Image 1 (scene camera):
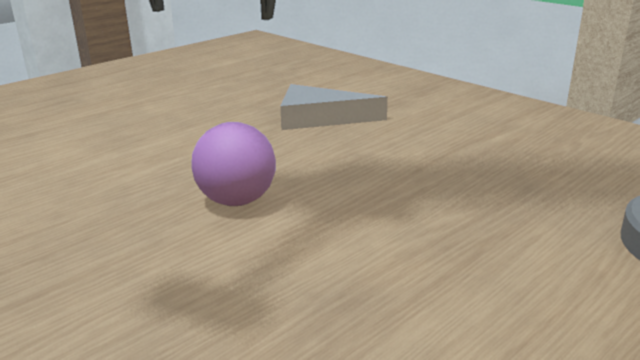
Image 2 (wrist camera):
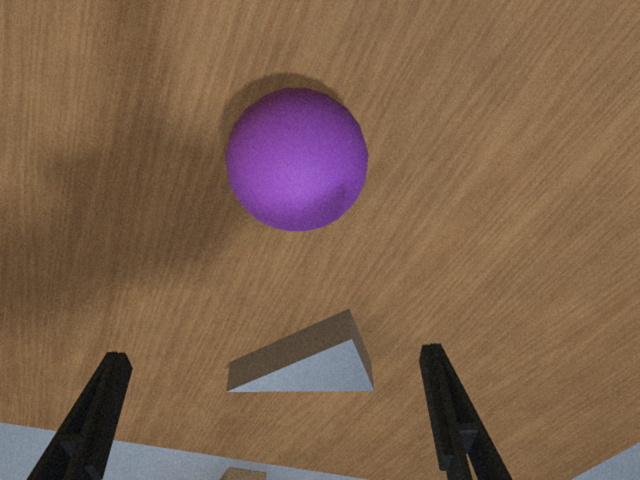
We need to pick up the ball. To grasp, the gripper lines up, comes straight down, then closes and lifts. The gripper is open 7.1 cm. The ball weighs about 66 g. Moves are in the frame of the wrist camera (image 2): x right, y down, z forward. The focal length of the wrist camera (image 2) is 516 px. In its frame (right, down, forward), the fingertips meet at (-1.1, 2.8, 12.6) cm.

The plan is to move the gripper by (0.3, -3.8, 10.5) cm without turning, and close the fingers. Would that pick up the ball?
No

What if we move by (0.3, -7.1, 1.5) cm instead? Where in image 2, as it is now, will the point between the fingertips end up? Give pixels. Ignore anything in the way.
(291, 84)

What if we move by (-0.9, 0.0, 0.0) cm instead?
(238, 355)
